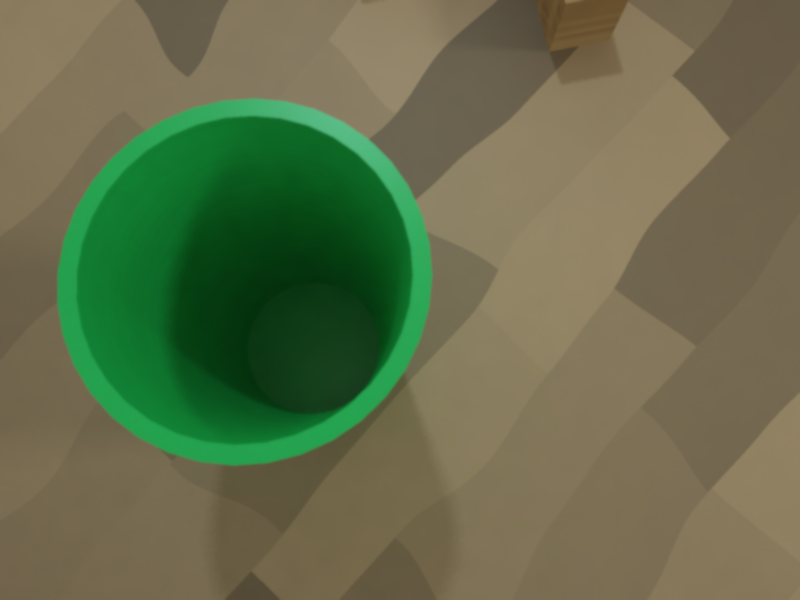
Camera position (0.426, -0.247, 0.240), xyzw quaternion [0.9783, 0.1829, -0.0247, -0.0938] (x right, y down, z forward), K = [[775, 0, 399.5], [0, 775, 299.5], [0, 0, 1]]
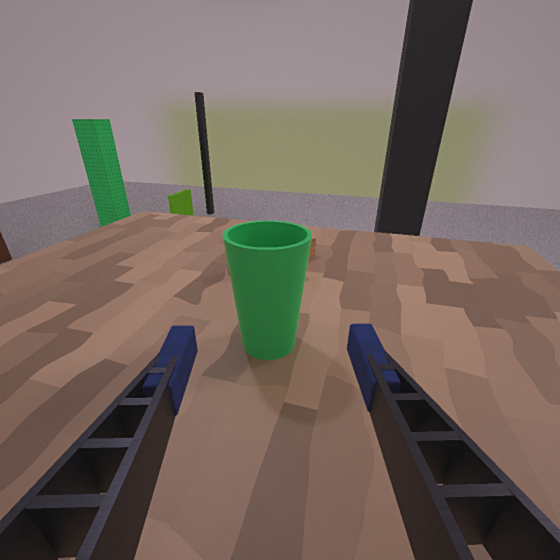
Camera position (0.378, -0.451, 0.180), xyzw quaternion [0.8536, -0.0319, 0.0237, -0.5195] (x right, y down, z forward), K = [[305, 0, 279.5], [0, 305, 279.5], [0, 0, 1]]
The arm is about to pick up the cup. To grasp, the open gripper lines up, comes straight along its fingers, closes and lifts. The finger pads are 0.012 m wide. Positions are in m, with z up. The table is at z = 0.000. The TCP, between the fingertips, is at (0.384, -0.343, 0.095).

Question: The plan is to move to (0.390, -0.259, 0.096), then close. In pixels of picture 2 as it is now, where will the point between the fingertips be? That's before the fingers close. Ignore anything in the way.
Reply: (273, 259)

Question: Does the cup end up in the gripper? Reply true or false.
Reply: false

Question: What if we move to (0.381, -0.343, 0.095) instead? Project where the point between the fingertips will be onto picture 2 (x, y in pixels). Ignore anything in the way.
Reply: (264, 338)

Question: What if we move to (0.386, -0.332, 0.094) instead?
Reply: (276, 324)
